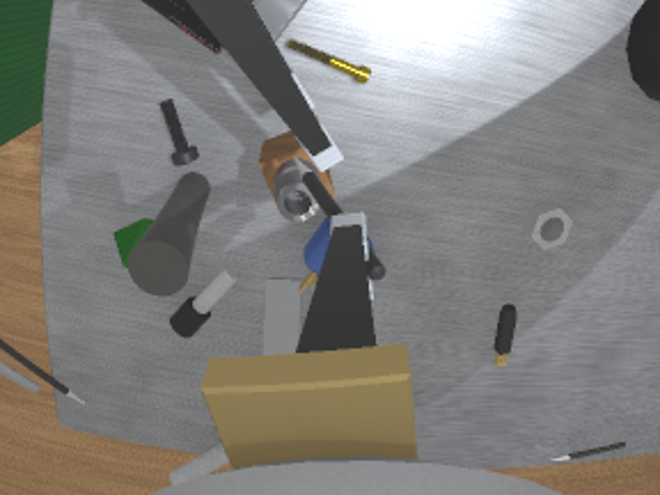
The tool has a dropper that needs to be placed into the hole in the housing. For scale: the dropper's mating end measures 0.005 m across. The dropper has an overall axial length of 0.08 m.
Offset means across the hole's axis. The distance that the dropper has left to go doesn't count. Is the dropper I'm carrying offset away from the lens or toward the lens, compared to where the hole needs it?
It's offset toward the lens.
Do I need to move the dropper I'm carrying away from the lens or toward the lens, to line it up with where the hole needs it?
I need to move it away from the lens.
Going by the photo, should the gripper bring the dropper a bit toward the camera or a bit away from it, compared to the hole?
A bit away from the camera, 21.1 mm.
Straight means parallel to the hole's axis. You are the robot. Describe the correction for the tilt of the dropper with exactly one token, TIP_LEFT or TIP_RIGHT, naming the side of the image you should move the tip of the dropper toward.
TIP_RIGHT
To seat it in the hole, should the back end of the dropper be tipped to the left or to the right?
left
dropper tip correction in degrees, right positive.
17
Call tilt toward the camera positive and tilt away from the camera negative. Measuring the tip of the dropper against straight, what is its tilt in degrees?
+10°
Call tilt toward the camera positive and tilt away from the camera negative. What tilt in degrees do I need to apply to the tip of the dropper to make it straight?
-10°
